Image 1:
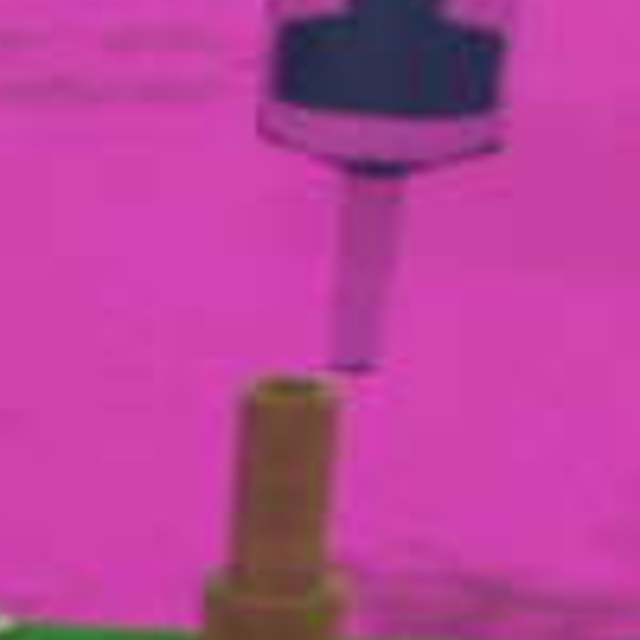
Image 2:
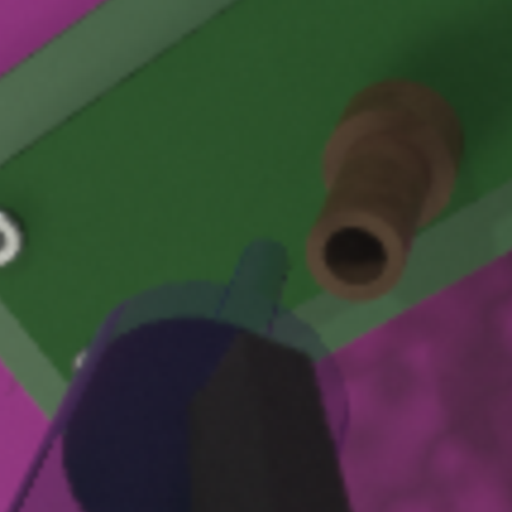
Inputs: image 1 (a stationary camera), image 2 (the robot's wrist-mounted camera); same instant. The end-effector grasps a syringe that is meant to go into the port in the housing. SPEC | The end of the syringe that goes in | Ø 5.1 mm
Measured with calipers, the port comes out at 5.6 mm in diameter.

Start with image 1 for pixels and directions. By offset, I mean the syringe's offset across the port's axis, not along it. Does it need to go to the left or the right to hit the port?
left
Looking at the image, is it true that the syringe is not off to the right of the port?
No
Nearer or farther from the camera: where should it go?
farther
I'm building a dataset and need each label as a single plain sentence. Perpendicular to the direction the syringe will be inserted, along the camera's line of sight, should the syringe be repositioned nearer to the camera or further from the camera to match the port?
It should be repositioned further from the camera.
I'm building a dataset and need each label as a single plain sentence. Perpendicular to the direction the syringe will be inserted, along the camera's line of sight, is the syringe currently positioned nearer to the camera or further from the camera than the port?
It is positioned nearer to the camera.
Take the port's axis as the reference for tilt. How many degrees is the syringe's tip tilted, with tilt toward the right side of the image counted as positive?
-2°
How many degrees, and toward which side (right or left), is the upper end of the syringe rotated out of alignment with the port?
2° to the right
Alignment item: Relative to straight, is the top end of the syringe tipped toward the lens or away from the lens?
The top end is tipped 4° away from the lens.
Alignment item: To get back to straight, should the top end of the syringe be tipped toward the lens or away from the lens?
The top end should be tipped 4° toward the lens.
